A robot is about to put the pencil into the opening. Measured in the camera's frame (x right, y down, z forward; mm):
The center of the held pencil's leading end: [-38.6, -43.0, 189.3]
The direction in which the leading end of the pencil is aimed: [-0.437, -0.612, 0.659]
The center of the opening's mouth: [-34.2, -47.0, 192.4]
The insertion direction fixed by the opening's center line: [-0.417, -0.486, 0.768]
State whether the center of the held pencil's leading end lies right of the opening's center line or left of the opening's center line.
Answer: Left

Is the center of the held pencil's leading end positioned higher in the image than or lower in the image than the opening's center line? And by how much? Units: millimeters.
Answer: 2 mm lower

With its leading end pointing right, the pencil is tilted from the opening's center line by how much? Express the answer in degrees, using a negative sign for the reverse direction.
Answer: -1.6

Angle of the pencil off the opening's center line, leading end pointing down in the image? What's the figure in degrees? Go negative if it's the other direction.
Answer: -9.5
